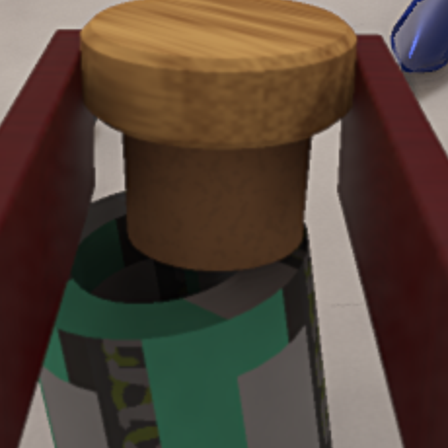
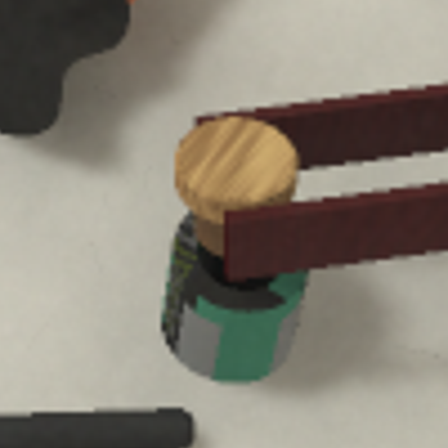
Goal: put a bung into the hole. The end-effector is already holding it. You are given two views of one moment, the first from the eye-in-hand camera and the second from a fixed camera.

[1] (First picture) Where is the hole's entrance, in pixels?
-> (162, 249)

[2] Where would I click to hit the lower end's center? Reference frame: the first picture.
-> (215, 229)

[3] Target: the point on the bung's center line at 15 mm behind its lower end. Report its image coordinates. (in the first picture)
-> (217, 98)

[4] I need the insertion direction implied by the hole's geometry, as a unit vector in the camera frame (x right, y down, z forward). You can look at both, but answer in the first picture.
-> [0.13, 0.92, 0.37]

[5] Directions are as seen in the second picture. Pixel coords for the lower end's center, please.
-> (235, 228)

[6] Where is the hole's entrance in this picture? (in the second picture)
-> (241, 254)

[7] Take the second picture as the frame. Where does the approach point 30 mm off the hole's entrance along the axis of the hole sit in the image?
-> (256, 174)

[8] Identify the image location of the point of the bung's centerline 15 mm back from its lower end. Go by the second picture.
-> (235, 182)

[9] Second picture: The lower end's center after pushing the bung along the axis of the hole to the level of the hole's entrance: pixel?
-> (234, 232)

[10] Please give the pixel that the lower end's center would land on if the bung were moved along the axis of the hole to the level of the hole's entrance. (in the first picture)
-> (217, 242)

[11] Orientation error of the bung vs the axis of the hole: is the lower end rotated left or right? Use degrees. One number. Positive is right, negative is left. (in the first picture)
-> -9

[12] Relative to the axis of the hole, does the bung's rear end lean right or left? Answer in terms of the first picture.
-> Right

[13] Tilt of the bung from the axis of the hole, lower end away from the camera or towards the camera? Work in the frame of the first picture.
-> Towards

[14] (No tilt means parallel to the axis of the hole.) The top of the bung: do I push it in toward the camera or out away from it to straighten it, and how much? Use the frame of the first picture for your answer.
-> In toward the camera, 3 degrees

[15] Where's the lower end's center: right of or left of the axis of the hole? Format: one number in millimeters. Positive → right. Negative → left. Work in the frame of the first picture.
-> 6.1

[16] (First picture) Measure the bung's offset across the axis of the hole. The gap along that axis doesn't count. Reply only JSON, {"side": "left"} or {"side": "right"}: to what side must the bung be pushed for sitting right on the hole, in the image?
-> {"side": "left"}

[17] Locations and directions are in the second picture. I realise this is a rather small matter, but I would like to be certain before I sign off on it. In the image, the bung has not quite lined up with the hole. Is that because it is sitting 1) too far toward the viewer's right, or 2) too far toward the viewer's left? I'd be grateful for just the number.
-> 2

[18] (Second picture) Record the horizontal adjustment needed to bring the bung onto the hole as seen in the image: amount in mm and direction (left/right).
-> 2.4 mm right
